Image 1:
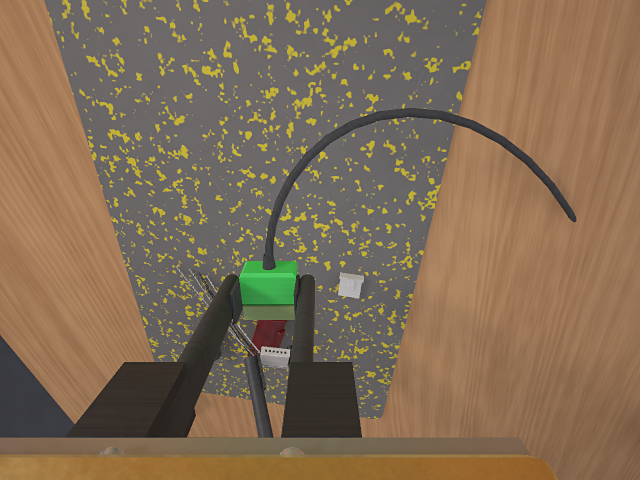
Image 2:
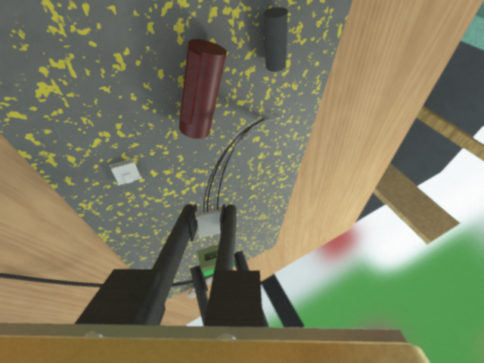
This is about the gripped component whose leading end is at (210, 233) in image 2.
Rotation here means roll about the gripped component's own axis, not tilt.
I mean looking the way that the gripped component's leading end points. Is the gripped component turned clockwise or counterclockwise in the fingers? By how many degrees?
counterclockwise, 21°
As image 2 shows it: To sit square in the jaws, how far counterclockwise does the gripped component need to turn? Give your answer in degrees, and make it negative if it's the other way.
-21
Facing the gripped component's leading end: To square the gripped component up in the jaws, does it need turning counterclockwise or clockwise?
counterclockwise
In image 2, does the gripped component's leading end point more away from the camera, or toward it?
away
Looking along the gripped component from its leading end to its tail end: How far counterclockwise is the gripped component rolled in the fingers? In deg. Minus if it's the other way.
-21
